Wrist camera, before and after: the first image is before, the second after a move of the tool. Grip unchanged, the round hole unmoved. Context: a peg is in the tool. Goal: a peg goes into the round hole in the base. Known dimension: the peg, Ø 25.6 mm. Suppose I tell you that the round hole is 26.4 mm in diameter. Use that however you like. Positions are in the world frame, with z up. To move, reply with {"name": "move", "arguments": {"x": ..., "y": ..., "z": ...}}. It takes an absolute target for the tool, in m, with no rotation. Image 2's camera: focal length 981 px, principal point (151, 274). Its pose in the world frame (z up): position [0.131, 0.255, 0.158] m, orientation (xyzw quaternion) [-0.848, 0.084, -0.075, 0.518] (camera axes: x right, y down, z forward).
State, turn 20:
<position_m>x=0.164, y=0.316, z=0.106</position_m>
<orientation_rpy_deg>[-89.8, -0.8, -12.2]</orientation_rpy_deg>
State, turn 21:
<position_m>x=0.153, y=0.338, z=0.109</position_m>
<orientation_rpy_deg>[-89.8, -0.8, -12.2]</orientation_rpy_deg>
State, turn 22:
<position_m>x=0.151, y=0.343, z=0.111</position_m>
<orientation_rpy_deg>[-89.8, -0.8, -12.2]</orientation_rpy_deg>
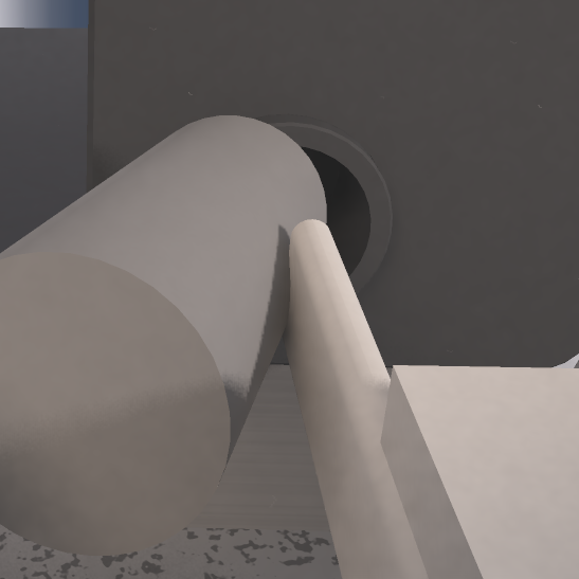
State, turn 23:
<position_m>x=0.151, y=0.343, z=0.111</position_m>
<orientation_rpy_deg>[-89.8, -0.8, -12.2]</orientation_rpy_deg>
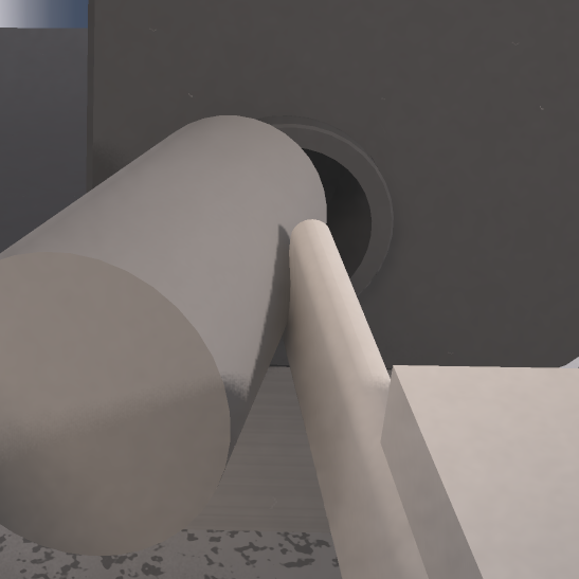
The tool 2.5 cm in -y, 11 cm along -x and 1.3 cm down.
{"name": "move", "arguments": {"x": 0.041, "y": 0.318, "z": 0.098}}
